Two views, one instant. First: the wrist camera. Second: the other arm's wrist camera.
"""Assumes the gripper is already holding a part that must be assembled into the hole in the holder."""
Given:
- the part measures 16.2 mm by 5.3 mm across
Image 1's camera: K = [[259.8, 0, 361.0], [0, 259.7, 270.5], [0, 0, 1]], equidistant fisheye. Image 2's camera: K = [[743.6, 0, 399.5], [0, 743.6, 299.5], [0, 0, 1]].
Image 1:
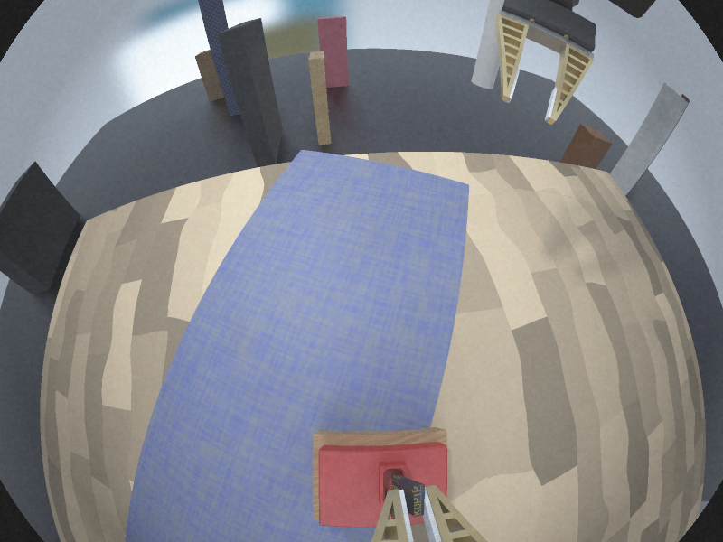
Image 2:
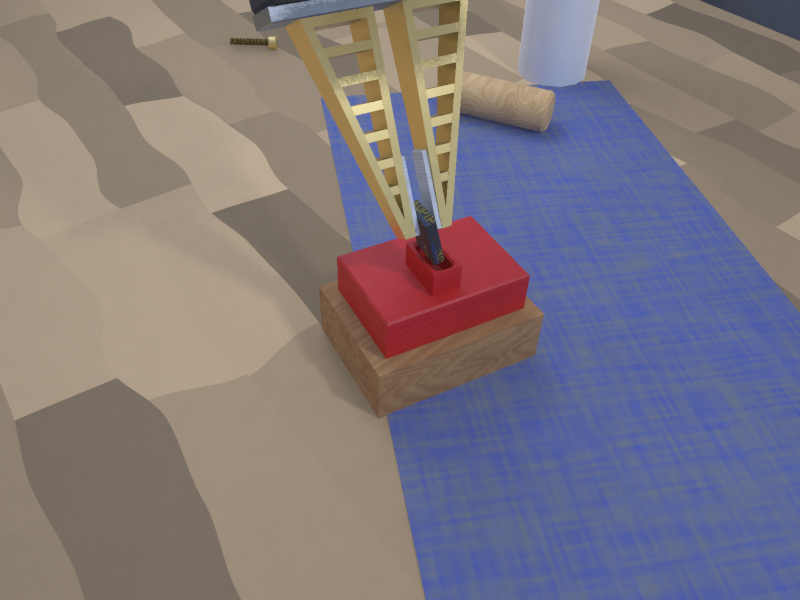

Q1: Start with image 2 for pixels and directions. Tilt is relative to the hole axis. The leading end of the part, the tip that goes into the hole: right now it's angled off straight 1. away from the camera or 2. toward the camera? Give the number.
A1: 1
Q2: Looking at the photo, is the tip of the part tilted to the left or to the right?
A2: To the right.
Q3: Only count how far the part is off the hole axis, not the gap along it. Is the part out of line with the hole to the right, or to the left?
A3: left
